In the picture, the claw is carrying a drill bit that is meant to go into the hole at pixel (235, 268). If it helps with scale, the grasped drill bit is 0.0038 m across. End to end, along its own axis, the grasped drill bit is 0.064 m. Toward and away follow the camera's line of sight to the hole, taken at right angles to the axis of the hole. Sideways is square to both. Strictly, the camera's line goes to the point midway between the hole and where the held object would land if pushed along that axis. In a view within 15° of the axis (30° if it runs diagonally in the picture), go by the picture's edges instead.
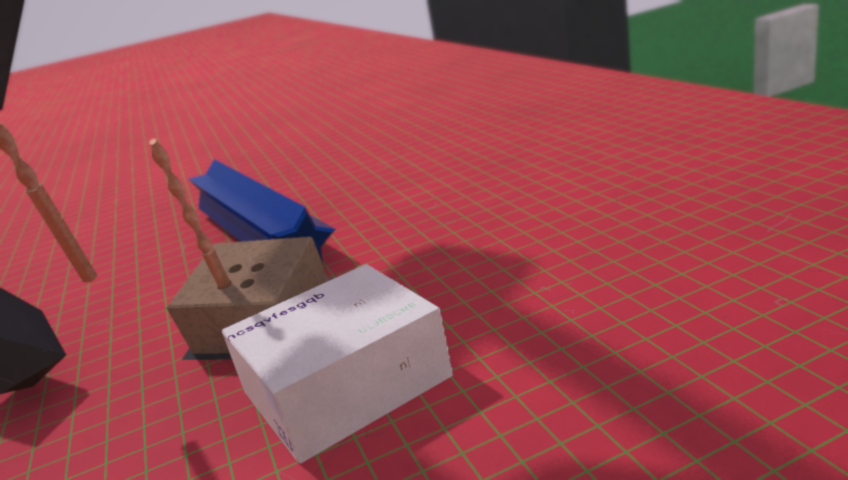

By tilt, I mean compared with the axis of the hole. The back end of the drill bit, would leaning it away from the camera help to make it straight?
Yes
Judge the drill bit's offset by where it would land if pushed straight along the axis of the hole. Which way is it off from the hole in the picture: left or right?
Left
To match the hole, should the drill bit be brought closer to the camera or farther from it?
Farther
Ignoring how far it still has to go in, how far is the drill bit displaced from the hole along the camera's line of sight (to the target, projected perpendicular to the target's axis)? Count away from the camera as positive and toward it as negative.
-9.8 mm
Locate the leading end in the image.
(90, 278)
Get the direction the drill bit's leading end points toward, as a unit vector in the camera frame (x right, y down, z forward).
[0.17, 0.78, 0.60]
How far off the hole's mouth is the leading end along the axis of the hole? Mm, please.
22.7 mm
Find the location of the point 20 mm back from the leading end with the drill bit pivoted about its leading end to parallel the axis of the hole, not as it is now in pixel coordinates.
(49, 214)
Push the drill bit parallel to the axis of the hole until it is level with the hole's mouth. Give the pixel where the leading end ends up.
(131, 342)
